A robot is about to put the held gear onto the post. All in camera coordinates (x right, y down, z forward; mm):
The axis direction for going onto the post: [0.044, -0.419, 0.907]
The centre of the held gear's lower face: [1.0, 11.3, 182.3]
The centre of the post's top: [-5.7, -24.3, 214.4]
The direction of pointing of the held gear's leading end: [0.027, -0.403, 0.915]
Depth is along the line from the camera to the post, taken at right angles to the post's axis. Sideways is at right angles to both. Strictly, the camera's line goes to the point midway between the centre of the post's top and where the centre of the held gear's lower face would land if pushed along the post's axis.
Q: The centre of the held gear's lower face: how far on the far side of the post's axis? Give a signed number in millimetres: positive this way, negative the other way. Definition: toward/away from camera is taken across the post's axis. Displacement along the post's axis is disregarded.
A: 17.6
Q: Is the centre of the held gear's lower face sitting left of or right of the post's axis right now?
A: Right
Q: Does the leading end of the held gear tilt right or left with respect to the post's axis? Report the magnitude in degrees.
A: Left, 1°
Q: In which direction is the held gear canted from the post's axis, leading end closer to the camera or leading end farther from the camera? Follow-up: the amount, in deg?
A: Farther, 1°
